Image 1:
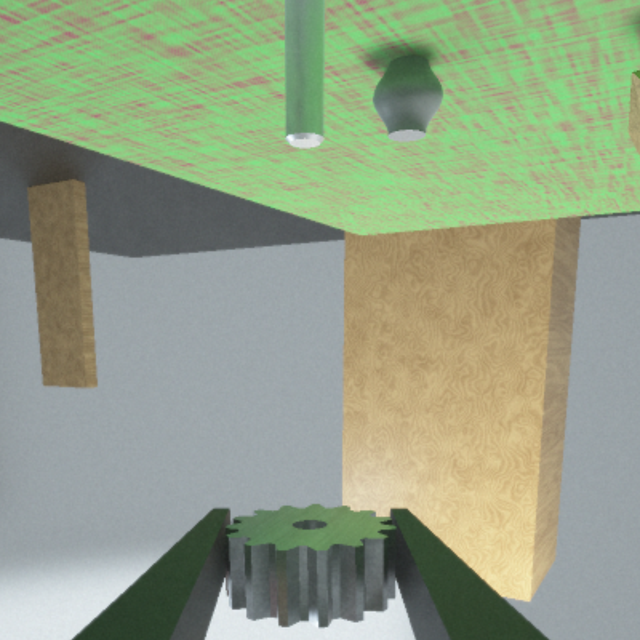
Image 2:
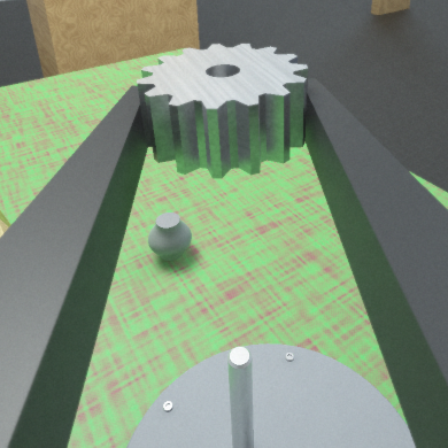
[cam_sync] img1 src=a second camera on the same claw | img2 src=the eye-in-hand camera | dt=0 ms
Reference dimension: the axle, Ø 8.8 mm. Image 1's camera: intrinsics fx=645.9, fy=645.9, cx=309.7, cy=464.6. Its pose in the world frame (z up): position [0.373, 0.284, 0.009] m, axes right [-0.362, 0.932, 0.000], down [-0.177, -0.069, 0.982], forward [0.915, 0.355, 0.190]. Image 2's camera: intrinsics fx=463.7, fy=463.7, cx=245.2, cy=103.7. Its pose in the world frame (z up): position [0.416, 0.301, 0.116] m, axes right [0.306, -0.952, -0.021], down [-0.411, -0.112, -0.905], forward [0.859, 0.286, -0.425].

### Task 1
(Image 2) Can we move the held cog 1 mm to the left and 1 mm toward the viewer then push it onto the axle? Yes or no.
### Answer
No. That move goes the wrong way. Shift the held cog 1 mm to the right and 1 mm toward the viewer. Then slide it straight on.
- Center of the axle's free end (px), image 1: (304, 143)
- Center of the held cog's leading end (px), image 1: (309, 524)
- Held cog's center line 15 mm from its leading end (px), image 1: (310, 580)
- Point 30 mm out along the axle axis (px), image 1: (305, 280)
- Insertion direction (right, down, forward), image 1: [0.00, -0.98, -0.19]
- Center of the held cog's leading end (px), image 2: (226, 132)
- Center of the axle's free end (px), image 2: (239, 355)
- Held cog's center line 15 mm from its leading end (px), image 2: (223, 82)
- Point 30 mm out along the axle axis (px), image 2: (237, 294)
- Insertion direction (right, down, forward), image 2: [0.02, 0.90, 0.43]
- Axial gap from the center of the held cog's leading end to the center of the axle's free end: 90 mm
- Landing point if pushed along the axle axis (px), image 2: (236, 353)
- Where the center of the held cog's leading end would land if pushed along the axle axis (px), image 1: (309, 144)
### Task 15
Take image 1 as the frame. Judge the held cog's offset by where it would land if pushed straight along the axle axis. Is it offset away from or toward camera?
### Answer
Away
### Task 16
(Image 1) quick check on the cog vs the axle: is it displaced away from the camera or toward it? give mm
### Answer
away from the camera, 1 mm
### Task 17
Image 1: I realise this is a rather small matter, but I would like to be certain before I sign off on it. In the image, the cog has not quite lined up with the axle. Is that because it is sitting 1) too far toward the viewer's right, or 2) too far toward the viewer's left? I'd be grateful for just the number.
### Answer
1
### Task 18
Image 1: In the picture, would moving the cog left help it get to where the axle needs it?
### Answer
Yes
